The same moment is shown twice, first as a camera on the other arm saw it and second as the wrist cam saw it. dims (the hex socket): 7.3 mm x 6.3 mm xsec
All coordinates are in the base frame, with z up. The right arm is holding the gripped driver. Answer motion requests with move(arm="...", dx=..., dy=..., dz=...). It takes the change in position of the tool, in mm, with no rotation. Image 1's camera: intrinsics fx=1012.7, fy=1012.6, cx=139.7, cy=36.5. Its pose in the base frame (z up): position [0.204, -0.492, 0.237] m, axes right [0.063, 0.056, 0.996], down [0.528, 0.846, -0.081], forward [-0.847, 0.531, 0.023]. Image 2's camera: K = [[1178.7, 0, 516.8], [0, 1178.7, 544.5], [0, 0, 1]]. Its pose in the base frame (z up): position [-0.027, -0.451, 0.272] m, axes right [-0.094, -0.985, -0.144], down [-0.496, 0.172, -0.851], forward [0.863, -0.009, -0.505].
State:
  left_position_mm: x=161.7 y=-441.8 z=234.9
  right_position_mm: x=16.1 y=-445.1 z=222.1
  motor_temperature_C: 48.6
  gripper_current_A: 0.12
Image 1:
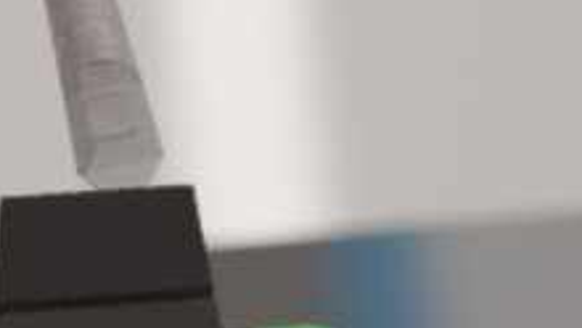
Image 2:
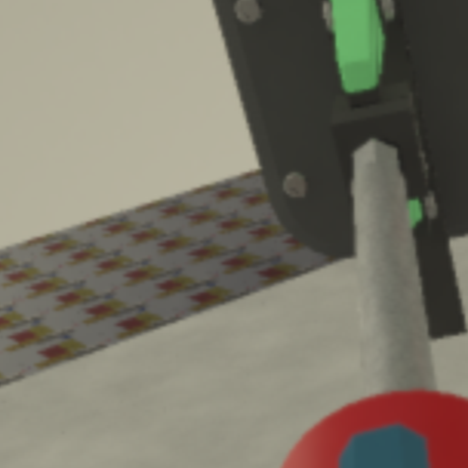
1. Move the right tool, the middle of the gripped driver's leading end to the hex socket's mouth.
move(arm="right", dx=9.5, dy=-0.2, dz=-1.9)
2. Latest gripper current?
0.12 A
